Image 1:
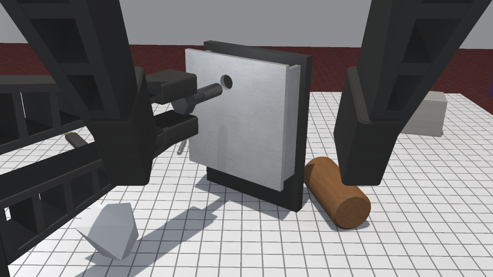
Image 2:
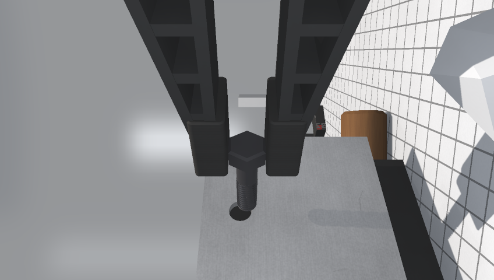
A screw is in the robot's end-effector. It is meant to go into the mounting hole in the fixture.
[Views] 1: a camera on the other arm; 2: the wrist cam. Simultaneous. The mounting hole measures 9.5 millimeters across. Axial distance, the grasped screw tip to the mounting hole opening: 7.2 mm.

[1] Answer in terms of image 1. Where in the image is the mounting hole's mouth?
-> [226, 82]

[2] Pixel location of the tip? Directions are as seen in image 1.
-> [217, 89]

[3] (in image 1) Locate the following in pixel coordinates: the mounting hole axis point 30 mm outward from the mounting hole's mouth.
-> [193, 93]

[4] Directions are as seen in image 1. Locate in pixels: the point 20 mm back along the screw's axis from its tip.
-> [196, 97]

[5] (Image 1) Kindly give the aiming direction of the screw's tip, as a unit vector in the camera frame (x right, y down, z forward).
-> [0.55, -0.32, 0.77]

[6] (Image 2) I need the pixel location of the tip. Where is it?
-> [246, 203]

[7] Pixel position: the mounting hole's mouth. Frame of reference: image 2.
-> [240, 210]

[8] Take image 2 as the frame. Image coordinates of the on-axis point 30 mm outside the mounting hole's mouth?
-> [239, 167]

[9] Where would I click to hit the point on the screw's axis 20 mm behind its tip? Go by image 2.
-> [246, 172]

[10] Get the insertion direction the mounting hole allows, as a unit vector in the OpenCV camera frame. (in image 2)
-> [0.00, 0.66, 0.75]

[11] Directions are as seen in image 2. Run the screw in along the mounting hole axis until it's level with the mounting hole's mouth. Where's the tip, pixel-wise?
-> [246, 212]

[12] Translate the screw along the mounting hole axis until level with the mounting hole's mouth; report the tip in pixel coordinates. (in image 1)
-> [225, 86]

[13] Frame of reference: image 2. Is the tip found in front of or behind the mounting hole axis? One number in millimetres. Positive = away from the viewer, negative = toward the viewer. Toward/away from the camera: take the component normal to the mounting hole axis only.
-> -1.0

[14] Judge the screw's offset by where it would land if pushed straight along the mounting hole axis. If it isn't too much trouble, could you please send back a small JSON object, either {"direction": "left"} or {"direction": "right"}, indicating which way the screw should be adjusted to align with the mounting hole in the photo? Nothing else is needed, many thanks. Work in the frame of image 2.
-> {"direction": "left"}

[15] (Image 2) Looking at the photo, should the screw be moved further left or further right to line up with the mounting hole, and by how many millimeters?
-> Further left, 2.7 mm

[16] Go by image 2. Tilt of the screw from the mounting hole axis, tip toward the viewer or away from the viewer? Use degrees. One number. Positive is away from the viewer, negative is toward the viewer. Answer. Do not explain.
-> -2

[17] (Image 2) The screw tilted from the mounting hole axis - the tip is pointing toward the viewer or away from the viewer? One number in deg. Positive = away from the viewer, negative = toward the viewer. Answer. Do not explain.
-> -2

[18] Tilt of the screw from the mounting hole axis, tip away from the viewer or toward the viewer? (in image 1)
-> away
